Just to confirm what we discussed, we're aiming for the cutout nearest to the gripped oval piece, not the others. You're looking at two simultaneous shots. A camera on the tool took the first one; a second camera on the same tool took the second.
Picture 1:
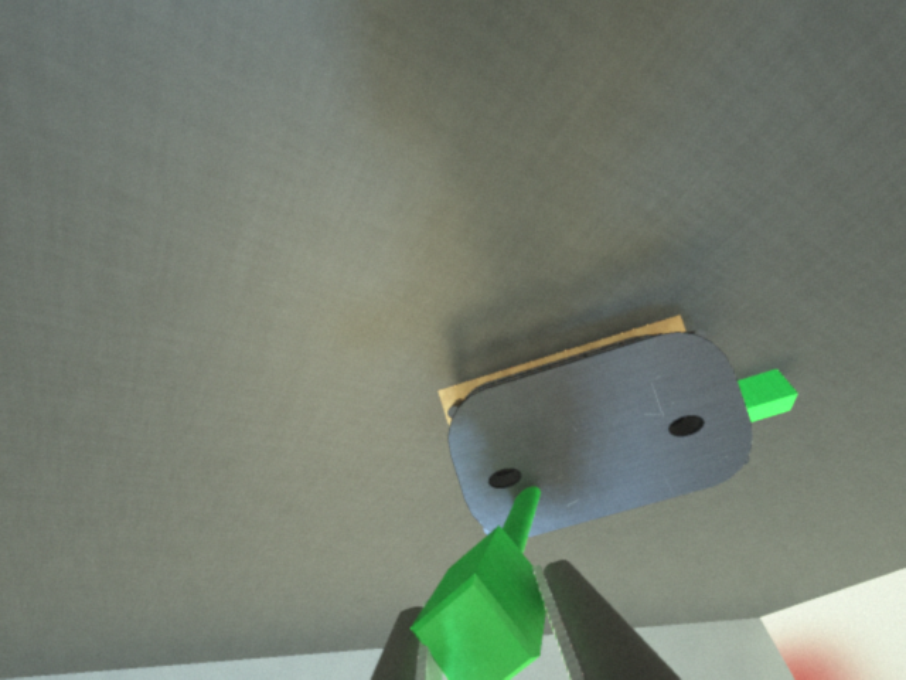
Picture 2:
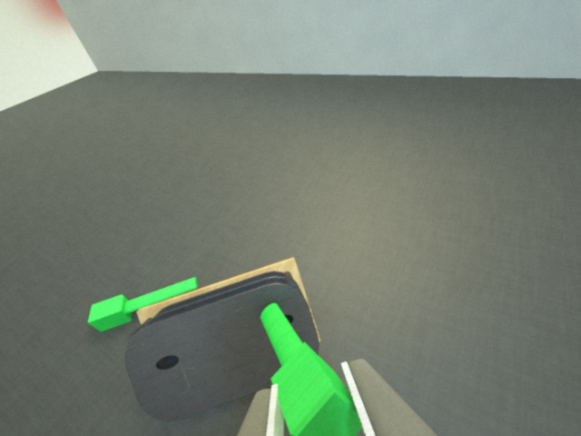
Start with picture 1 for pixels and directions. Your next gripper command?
Swing the gripped oval piece's tail end 9.8° right and 3.2° away from the camera, pivoting on its tip. Twist it 25.6° clockwise, as seen from its tail end. Move the gripped oval piece 6.9 mm left and 7.4 mm towards the camera. Then push it straight in.
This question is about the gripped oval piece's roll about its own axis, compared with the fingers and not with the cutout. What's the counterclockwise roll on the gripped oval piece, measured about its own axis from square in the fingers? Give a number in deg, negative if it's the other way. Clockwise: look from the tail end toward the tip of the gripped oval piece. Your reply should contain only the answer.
+24.6
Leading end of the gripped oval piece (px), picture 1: (527, 498)
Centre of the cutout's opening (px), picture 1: (504, 478)
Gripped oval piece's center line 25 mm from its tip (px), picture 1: (517, 523)
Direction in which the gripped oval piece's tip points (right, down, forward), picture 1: [0.27, 0.05, 0.96]
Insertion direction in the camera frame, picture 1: [0.10, 0.02, 0.99]
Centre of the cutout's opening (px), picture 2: (282, 321)
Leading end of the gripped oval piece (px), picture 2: (269, 311)
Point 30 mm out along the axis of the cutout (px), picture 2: (287, 346)
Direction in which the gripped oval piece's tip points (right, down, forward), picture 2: [-0.27, -0.05, 0.96]
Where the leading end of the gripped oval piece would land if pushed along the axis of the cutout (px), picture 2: (268, 310)
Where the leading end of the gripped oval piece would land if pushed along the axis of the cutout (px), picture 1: (526, 497)
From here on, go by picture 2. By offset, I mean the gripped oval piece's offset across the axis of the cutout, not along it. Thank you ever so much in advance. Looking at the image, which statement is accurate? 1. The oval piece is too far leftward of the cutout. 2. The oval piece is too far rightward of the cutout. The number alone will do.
1
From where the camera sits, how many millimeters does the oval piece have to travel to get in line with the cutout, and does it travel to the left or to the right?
6.9 mm, to the right
